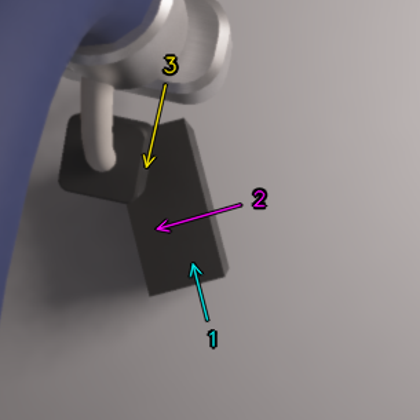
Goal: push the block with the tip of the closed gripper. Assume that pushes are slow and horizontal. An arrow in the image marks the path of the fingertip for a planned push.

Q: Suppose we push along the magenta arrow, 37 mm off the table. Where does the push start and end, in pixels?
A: From (240, 205) to (157, 228)

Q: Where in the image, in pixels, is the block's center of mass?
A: (173, 206)

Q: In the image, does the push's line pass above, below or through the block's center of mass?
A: Below it

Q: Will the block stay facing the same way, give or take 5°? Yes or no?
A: No
